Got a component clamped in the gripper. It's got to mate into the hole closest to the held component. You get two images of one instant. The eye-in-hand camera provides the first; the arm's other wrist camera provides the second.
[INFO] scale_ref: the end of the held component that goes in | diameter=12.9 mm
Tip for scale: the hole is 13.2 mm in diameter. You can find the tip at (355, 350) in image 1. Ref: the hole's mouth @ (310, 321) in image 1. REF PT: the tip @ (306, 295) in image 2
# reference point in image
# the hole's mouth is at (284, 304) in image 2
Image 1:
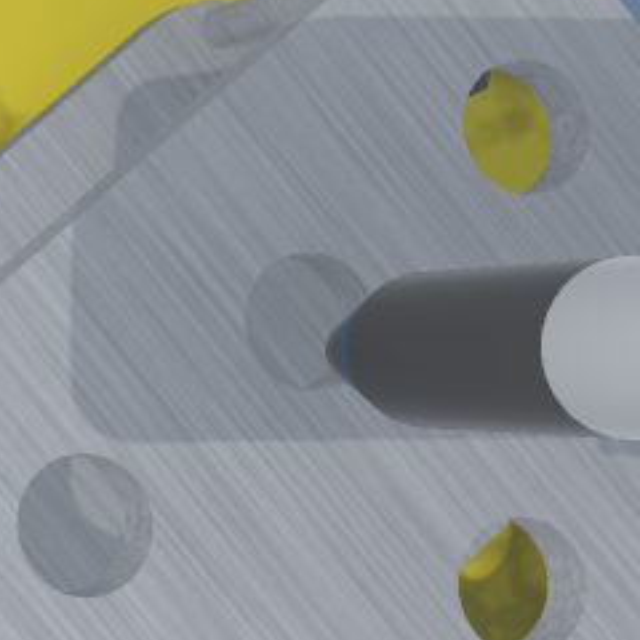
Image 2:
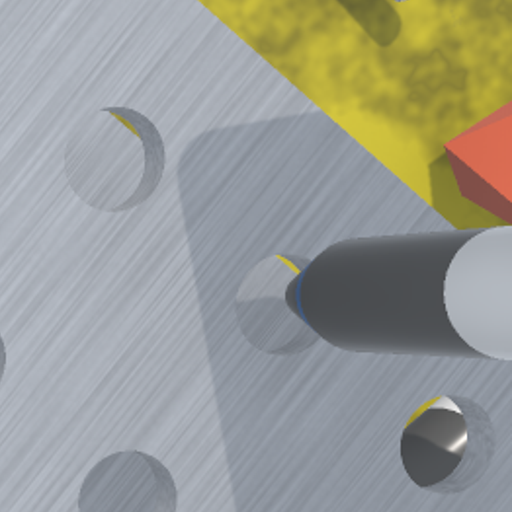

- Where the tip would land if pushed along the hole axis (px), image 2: (259, 292)
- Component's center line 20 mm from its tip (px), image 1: (560, 348)
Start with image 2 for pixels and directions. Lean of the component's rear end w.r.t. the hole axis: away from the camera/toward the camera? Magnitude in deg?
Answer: Toward, 4°
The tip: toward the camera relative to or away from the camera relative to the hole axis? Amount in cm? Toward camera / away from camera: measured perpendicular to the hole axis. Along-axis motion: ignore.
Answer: Toward, 0.36 cm
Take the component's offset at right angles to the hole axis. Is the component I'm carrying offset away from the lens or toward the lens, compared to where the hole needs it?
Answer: It's offset toward the lens.
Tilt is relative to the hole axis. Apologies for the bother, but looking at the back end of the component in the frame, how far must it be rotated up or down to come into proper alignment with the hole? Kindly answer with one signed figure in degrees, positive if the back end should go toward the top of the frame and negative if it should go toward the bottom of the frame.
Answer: -4°
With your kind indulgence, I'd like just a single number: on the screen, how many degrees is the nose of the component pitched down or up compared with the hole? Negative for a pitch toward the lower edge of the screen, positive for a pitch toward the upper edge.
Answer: -4°
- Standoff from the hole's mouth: 0.74 cm
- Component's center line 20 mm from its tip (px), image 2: (457, 293)
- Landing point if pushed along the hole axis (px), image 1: (288, 353)
